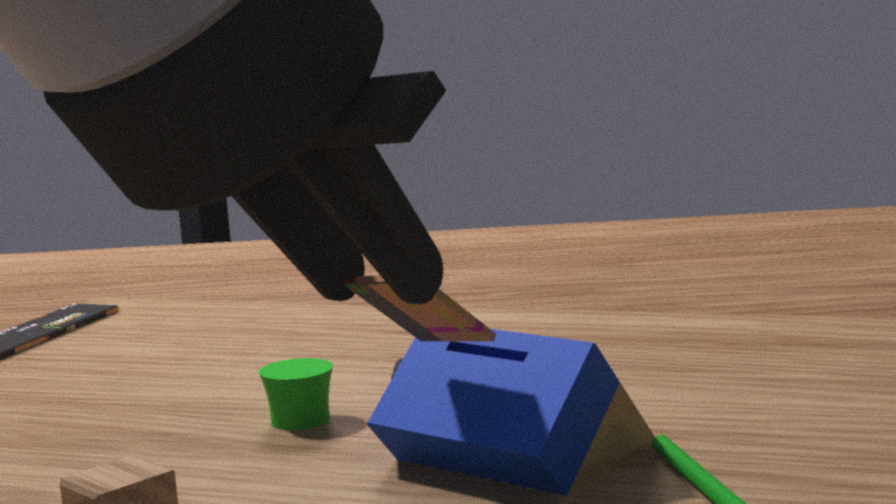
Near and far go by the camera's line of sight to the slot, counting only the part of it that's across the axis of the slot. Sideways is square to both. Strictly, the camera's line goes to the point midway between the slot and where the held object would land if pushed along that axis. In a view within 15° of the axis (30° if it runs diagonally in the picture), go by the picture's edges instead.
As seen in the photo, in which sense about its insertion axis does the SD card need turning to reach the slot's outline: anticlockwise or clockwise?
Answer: clockwise
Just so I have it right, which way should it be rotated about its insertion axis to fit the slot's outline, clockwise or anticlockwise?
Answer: Clockwise
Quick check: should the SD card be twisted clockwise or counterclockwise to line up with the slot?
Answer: clockwise
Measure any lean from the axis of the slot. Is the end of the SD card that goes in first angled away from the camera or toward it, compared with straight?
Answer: away
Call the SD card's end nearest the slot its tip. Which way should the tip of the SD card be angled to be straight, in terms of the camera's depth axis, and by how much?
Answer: Toward the camera, 2°
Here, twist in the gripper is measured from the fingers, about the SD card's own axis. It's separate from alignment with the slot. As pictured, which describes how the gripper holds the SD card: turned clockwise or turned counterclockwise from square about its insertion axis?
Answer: It's held turned counterclockwise from square.
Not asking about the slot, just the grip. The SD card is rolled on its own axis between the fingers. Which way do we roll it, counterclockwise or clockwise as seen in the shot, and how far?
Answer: Clockwise, 3°
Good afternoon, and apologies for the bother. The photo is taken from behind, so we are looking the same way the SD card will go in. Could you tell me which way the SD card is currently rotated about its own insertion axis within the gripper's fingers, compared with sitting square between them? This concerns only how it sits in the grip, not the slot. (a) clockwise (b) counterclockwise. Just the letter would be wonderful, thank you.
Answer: b
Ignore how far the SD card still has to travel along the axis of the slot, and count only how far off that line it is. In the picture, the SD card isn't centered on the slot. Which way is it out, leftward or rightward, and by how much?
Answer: Leftward, 3.7 mm
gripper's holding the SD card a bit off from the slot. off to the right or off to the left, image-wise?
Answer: to the left
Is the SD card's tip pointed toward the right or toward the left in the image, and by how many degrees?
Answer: Toward the right, 12°
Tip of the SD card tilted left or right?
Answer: Right
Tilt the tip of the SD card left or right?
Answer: Left
